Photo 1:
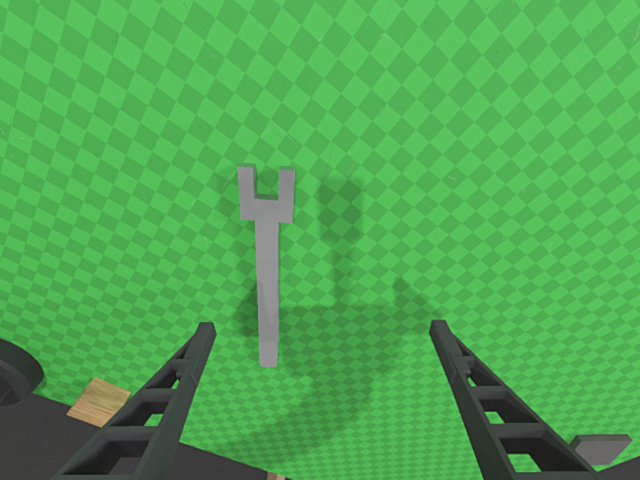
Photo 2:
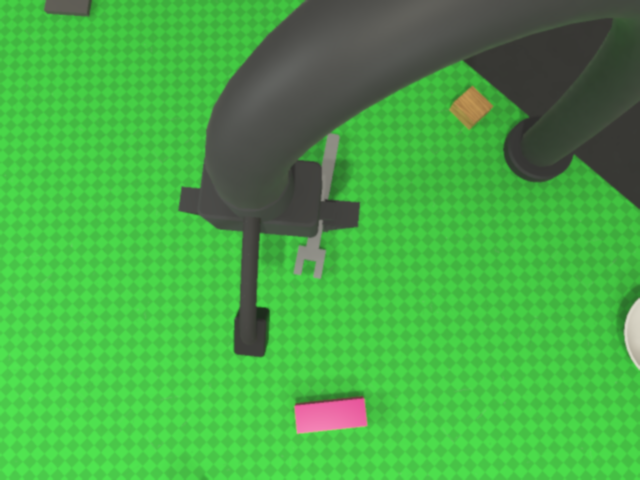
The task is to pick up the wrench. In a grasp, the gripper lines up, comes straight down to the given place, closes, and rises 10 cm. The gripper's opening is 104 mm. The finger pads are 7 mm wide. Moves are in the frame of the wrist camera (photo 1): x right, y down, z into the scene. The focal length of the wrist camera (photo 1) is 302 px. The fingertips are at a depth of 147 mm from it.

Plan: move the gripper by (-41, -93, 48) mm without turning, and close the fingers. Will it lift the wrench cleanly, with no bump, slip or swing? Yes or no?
No

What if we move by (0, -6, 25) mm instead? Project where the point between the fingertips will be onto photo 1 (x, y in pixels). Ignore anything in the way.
(322, 303)

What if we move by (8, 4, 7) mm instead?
(338, 330)

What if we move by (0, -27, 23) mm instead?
(322, 266)

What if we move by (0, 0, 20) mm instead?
(322, 316)
